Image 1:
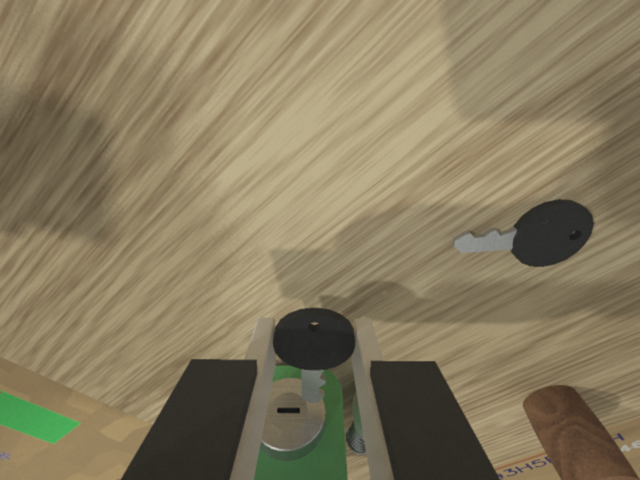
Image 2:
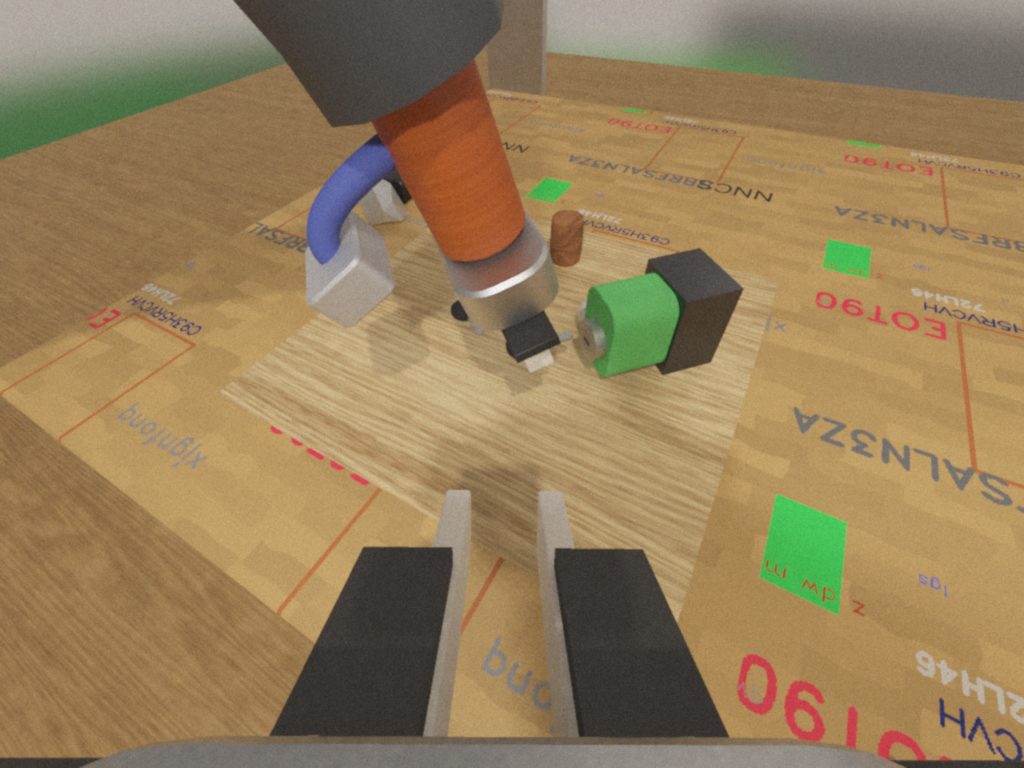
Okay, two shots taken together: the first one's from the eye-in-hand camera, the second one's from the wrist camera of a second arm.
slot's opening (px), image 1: (288, 410)
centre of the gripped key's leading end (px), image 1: (313, 400)
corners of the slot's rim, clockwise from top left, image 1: (277, 407), (300, 407), (299, 413), (276, 413)
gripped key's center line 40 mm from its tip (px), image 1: (314, 324)
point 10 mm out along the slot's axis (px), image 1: (287, 394)
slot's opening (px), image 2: (586, 341)
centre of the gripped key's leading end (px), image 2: (571, 334)
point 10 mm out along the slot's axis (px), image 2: (572, 344)
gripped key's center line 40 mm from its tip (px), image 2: (514, 347)
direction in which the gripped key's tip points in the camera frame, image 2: [0.96, -0.24, 0.17]
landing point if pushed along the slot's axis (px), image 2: (580, 332)
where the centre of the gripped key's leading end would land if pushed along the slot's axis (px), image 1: (313, 410)

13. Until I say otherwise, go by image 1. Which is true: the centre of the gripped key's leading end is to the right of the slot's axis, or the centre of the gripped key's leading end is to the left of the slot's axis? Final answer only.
right

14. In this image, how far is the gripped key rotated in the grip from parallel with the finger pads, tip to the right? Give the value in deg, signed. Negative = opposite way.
0

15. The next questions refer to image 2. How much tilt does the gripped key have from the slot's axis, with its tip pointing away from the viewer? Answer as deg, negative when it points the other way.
0
